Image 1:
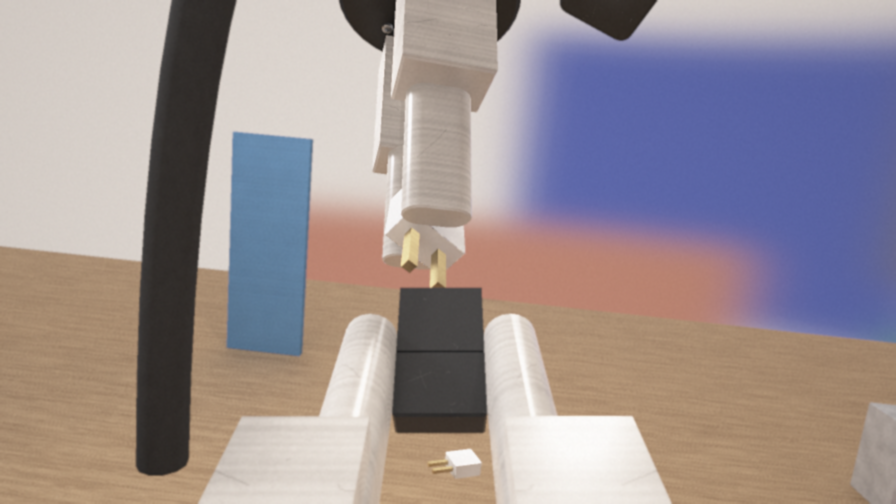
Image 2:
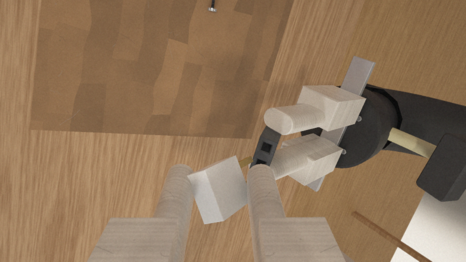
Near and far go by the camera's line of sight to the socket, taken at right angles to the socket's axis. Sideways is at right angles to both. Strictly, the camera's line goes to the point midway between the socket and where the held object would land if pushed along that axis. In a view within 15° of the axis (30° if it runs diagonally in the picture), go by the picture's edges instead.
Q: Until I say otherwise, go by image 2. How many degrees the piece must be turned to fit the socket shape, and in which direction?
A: 43.0° clockwise
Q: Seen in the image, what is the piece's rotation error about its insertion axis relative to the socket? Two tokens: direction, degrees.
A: anticlockwise 43.0
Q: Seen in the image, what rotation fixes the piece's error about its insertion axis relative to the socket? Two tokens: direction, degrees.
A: clockwise 43.0
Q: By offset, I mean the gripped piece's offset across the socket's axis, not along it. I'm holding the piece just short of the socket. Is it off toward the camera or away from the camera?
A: It's off away from the camera.
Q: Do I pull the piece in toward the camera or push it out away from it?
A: Pull it in toward the camera, 5.7 mm.
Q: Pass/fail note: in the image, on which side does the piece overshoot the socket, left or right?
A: Left
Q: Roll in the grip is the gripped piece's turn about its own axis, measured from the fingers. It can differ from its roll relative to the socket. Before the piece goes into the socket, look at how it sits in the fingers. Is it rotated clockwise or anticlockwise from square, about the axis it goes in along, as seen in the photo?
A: It's rotated anticlockwise from square.
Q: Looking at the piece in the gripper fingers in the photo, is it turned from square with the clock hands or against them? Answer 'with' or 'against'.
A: against
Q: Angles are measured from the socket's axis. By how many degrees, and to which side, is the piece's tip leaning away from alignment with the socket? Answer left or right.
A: 18.5 degrees, right
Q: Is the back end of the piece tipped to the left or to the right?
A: left
